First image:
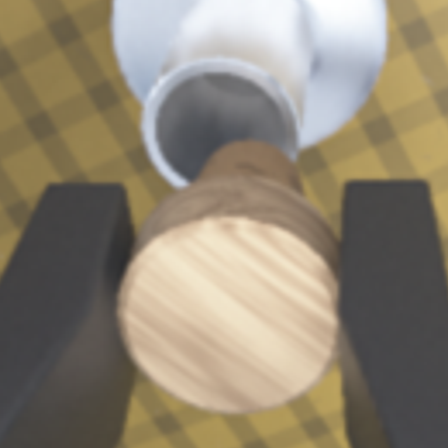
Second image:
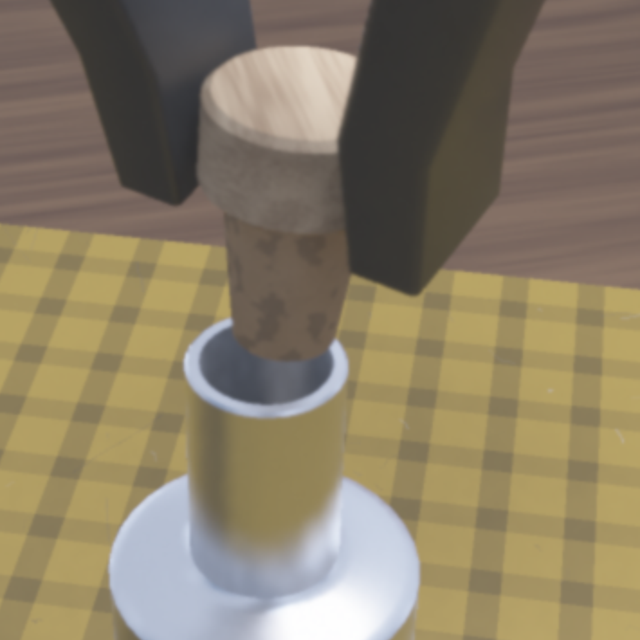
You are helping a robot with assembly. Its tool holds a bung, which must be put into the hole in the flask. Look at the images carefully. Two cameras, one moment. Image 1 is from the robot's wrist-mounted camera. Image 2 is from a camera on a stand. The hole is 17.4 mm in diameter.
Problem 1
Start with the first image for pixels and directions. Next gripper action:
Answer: Tilt the bung's tail end 3.6° away from the viewer, pivoting on its leading end. Move the bung 5.3 mm to the left and 1.8 mm toward the viewer. Then push it straight in.

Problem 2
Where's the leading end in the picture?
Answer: (251, 187)

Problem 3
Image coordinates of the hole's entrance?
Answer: (220, 133)

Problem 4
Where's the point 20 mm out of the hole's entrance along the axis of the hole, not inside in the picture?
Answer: (200, 208)

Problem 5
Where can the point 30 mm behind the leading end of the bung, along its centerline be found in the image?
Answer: (232, 310)

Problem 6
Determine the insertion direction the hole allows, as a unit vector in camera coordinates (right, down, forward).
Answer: [-0.02, -0.39, 0.92]

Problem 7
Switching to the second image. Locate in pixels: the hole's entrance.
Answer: (266, 361)

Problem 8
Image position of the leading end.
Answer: (284, 329)

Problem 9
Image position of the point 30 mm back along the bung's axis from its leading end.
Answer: (303, 115)

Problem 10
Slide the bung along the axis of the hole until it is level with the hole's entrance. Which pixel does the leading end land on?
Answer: (282, 387)

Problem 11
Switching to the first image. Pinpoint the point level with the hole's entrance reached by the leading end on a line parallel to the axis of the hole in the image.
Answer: (257, 154)
